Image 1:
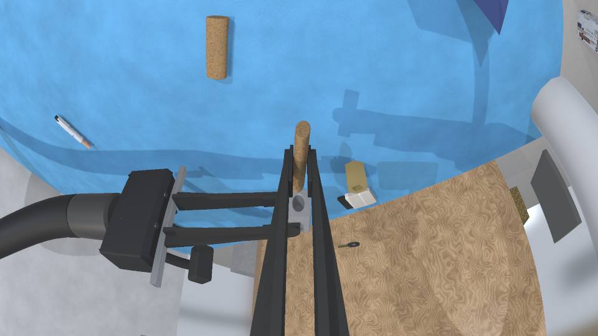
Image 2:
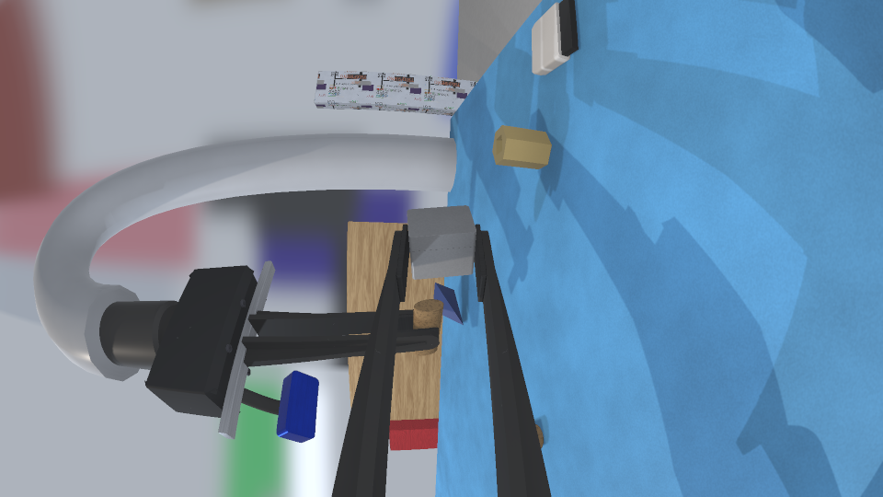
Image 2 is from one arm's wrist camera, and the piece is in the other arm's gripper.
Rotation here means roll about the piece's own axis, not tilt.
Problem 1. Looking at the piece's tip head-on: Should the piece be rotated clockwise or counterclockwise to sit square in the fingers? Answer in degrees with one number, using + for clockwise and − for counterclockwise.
7

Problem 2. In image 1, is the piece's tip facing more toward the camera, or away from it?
Away

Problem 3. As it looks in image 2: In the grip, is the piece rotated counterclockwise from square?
Yes
